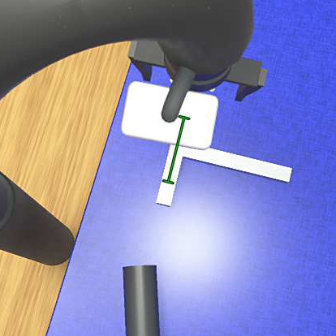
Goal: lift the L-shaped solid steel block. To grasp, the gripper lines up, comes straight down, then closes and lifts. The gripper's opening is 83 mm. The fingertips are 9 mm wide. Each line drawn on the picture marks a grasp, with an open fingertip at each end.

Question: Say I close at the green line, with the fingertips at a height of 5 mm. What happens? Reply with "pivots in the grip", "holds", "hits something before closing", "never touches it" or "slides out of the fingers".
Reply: hits something before closing
